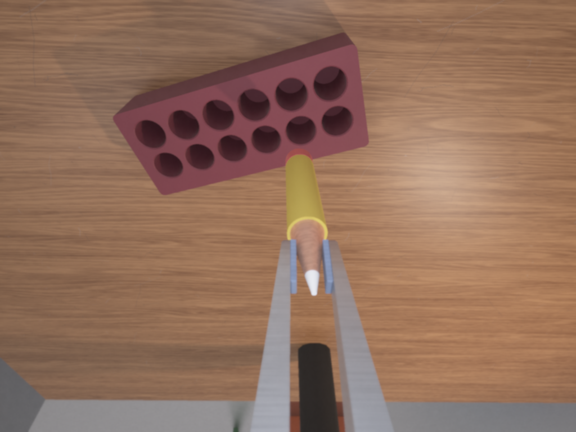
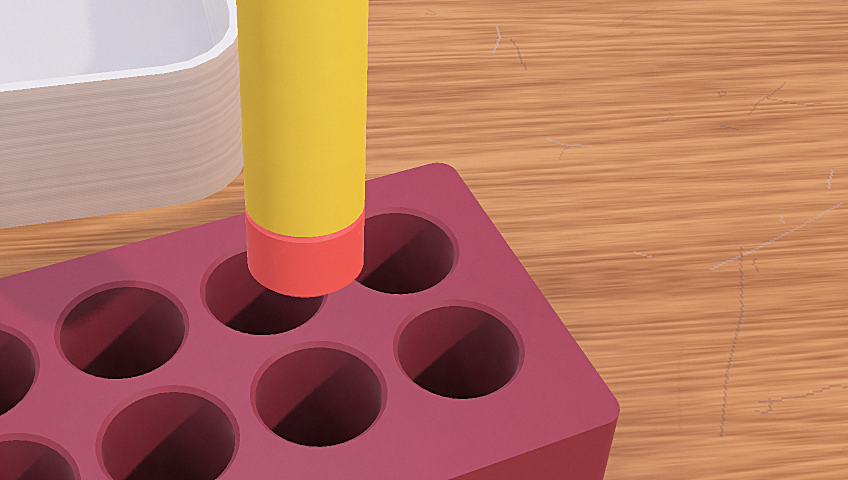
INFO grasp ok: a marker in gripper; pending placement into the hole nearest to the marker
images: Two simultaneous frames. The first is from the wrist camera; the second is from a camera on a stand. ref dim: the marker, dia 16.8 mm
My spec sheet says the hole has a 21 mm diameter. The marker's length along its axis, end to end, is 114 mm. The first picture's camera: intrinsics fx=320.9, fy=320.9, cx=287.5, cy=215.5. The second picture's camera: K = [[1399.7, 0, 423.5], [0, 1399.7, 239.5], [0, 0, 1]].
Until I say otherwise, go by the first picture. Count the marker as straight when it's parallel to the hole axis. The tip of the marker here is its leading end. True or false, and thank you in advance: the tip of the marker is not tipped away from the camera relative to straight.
False
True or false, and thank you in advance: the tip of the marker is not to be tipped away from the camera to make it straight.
True
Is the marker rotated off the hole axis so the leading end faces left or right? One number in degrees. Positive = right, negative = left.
-1
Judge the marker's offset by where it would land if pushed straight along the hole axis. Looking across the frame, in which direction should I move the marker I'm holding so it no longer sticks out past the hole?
To the right.
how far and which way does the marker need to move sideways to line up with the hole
3 mm right
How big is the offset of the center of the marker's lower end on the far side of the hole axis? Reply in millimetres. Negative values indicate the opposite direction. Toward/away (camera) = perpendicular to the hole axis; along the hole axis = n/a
4
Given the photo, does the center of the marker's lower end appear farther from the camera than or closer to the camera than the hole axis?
Farther
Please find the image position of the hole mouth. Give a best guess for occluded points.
(300, 131)
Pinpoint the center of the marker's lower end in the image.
(298, 160)
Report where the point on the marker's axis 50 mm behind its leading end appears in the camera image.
(303, 199)
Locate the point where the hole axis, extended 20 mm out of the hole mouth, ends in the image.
(301, 144)
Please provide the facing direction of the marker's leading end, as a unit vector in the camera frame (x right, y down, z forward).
[-0.02, -0.52, 0.85]
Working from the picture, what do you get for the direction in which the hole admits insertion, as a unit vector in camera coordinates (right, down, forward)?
[-0.01, -0.63, 0.77]
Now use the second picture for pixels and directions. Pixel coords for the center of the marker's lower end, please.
(305, 265)
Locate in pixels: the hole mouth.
(319, 392)
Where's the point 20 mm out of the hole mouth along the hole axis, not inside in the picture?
(319, 310)
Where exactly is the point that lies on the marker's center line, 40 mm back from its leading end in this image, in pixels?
(302, 18)
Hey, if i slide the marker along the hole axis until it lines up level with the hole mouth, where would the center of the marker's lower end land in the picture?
(306, 413)
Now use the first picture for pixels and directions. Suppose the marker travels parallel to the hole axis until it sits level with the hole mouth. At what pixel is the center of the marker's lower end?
(297, 136)
